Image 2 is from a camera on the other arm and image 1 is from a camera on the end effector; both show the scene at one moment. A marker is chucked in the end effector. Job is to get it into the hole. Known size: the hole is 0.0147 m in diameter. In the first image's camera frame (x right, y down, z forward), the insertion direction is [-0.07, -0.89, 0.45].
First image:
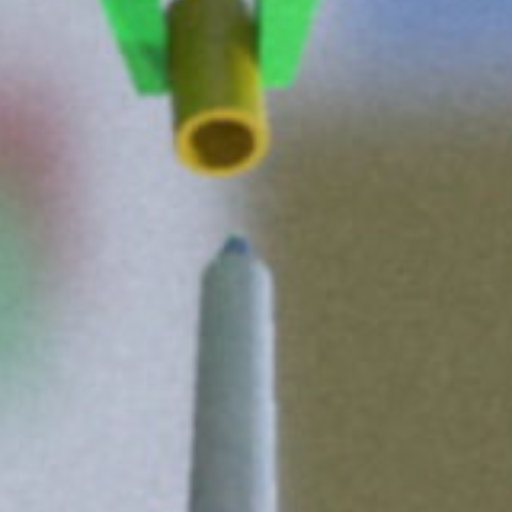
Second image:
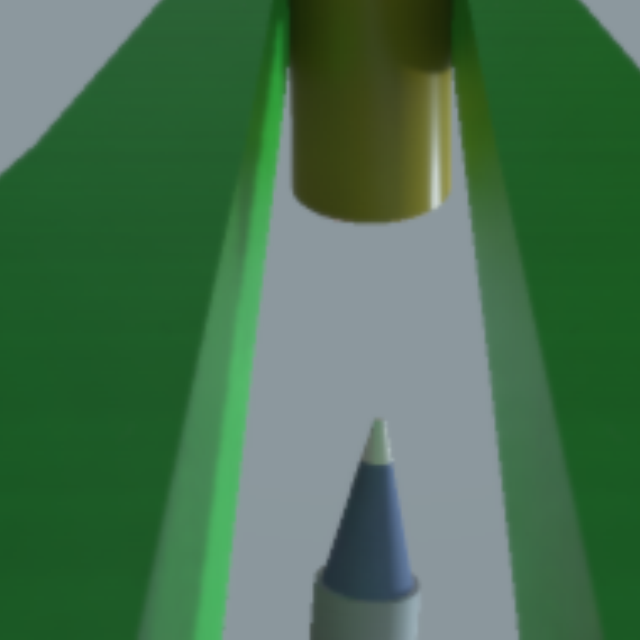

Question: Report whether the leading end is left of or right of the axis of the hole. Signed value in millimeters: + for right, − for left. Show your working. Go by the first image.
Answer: Leading end at (236, 230), hole at (220, 144)
Gap along the axis ≈ 27.9 mm
Pushed straight in, it lands at (224, 124)
Its miss has a component of 5.8 px right
Scale that way ≈ 4.9 px/mm
Offset = 5.8 / 4.9 = 1.2 mm
Final answer: +1.2
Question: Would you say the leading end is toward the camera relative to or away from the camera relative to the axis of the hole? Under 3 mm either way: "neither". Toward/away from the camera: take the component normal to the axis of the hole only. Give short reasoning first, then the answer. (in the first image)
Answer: The first image: leading end at (236, 230), hole at (220, 144)
The second image: leading end at (379, 419), hole at (371, 187)
Let g be the gap along the axis, d the offset away from the first image's camera, and s the offset to the right in the first image
s ≈ 1.2 mm
In the first image it looks 16.1 mm out along the axis: 0.71 g + 0.7 d = 16.1
In the second image it looks 27.5 mm out along the axis: 0.9 g - 0.43 d + 0.03 s = 27.5
Solving: g = 28.0 mm, d = -5.4 mm
Final answer: Toward
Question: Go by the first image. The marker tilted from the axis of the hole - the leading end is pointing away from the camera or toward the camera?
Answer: Away
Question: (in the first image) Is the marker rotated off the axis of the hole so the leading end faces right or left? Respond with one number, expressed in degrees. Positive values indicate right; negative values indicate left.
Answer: +4
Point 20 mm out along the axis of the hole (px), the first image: (228, 219)
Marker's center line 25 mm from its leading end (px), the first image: (234, 303)
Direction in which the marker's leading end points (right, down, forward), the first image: [0.03, -0.70, 0.72]
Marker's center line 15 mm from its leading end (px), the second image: (369, 550)
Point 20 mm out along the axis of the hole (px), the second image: (372, 336)
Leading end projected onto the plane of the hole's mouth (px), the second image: (378, 208)
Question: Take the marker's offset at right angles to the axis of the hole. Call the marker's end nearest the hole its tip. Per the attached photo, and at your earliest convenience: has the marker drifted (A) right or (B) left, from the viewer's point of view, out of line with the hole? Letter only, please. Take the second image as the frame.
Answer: A
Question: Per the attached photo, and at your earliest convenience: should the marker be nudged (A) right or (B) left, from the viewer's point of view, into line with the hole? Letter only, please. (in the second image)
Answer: B
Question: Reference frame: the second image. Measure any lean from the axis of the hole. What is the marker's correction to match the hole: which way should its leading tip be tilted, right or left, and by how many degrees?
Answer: Left, 5 degrees
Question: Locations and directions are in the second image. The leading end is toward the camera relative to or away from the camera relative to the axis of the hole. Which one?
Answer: Toward
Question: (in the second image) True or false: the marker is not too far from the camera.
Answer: True
